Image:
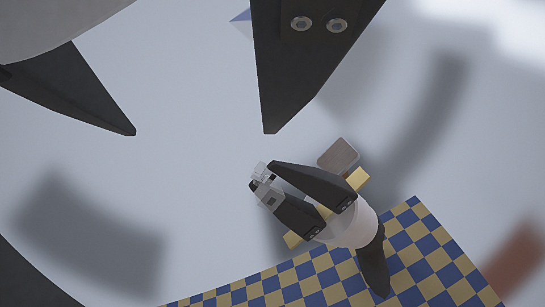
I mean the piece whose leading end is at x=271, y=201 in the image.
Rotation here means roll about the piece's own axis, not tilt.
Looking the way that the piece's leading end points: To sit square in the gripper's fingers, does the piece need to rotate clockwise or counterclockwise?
Counterclockwise
